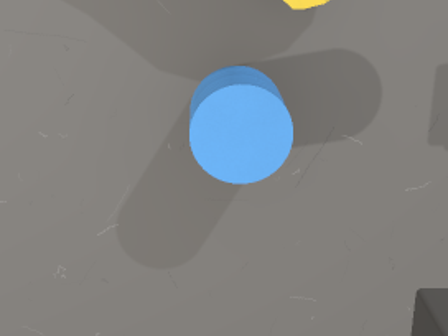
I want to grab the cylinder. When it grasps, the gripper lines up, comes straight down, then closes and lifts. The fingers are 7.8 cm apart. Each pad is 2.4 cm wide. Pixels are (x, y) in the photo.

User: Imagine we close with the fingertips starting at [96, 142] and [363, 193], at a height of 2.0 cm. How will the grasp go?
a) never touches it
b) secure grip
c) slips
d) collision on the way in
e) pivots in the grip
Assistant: b
